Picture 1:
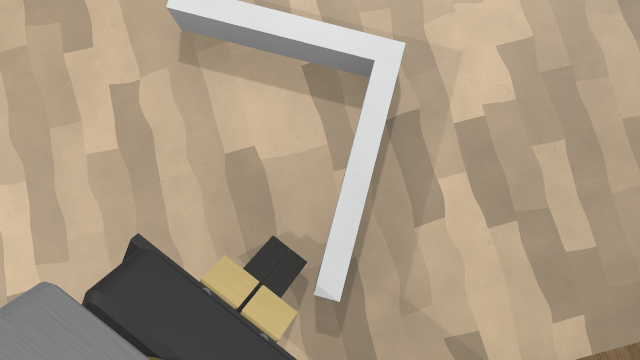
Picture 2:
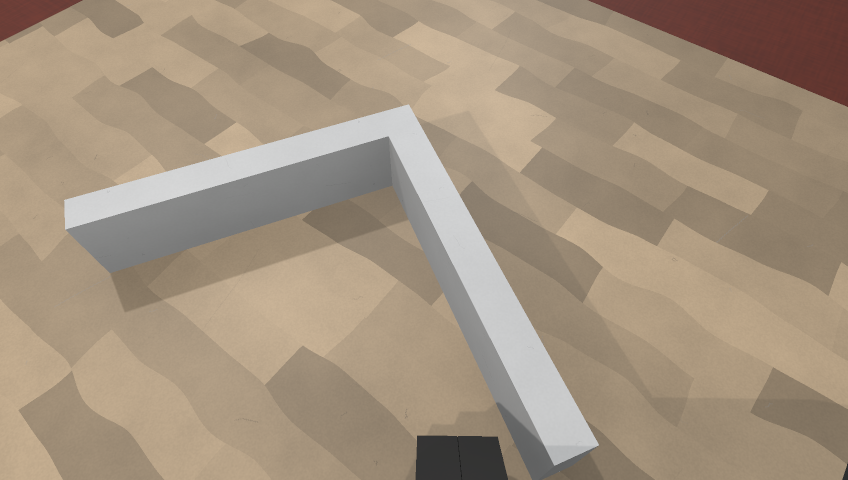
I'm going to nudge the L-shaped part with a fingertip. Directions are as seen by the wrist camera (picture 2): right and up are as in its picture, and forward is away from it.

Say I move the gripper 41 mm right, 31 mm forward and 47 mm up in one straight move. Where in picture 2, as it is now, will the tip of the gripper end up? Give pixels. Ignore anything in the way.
[559, 298]

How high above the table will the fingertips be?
10 mm

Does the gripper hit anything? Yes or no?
Yes
